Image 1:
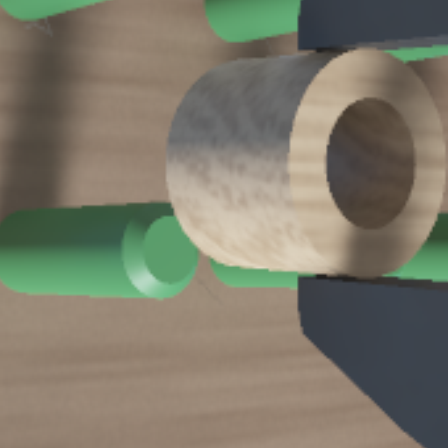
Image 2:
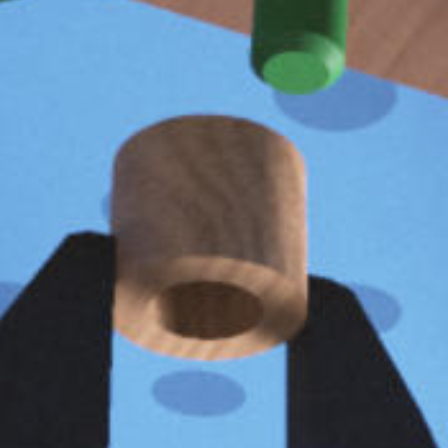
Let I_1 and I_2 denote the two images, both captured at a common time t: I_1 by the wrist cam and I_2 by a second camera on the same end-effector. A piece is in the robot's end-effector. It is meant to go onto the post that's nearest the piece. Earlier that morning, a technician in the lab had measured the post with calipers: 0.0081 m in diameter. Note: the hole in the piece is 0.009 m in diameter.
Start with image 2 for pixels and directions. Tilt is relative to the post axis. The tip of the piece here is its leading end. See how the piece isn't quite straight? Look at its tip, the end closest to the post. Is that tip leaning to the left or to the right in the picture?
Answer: Left
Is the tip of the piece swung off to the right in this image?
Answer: No.
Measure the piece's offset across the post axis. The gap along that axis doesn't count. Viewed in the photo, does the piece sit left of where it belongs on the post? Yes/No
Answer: Yes
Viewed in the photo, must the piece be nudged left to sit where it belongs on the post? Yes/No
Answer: No
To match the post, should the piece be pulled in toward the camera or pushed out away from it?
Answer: Pushed out
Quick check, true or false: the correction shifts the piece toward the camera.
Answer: False
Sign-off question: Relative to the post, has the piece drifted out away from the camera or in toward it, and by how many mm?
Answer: In toward the camera, 0.7 mm
